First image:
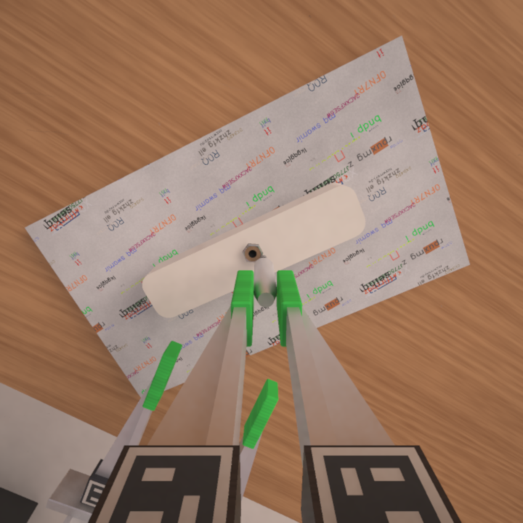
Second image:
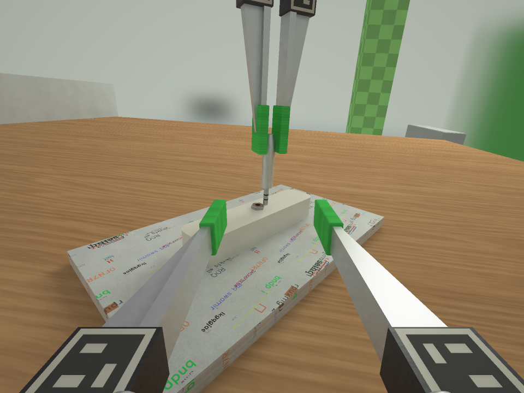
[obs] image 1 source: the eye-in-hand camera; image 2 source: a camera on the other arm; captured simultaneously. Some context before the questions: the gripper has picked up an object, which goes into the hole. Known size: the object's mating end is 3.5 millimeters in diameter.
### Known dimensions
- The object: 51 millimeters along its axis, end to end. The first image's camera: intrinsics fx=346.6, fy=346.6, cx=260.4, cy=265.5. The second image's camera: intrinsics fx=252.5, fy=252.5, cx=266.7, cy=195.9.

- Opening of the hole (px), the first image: (252, 253)
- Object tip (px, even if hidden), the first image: (263, 258)
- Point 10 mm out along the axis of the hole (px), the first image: (252, 259)
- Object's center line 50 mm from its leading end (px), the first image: (265, 299)
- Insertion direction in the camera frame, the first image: [0.00, -0.30, 0.95]
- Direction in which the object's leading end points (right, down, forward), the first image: [-0.01, -0.30, 0.95]
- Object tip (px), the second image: (265, 204)
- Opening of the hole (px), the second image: (257, 204)
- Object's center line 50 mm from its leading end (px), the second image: (269, 135)
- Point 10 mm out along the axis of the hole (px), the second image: (258, 191)
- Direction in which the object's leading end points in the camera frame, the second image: [-0.06, 0.93, 0.35]
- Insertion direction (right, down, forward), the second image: [-0.05, 0.93, 0.35]
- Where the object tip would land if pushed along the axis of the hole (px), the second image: (265, 205)
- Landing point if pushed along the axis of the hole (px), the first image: (263, 257)
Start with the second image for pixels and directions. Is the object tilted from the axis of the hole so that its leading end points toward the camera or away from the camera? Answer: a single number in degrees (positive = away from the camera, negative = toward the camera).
0
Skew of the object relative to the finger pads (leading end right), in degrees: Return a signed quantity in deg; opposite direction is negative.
-1
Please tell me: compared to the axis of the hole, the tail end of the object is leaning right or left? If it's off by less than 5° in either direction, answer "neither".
neither
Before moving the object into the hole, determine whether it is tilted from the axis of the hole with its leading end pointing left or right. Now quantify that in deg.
0°
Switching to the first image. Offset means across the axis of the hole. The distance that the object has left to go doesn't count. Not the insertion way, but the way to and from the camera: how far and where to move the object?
1.9 mm closer to the camera
